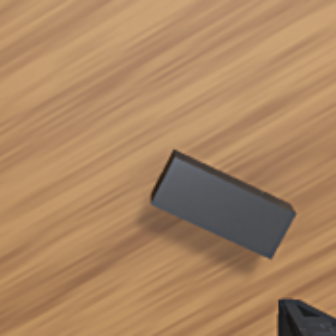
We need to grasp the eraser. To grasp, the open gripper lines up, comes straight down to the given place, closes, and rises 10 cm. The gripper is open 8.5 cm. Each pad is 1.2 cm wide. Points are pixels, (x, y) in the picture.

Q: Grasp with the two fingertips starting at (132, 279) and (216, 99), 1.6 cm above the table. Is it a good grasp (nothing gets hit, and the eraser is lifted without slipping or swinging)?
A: No
